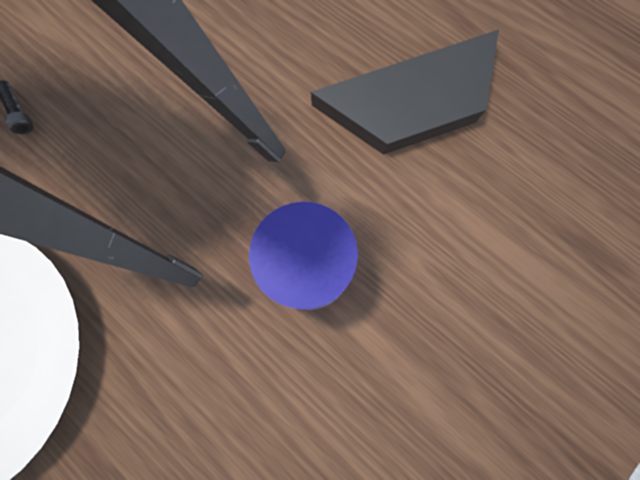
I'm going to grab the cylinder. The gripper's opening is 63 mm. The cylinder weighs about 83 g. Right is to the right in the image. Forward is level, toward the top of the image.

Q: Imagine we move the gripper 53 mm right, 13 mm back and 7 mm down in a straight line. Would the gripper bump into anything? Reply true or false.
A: true
